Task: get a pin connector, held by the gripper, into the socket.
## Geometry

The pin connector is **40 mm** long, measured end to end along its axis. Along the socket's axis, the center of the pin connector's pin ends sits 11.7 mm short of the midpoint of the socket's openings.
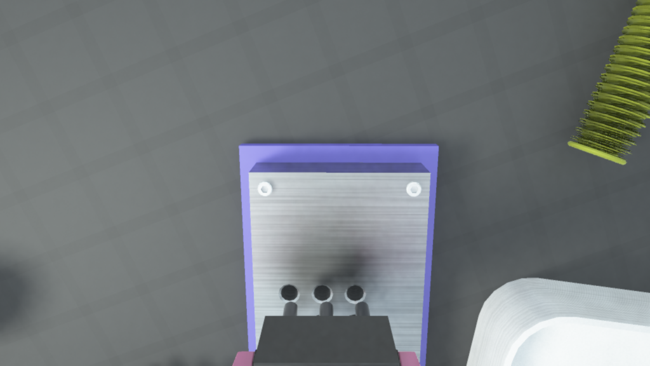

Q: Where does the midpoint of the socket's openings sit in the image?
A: (322, 308)
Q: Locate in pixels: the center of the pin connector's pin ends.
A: (326, 323)
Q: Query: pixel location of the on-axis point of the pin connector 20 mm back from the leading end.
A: (326, 359)
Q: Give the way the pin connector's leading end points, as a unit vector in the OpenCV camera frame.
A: [0.00, -0.25, 0.97]
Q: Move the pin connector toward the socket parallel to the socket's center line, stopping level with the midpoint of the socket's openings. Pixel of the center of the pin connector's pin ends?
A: (326, 306)
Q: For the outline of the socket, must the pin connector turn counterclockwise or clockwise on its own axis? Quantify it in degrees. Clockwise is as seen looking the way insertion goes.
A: 0.0°
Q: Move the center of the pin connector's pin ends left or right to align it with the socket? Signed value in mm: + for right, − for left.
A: -1.6
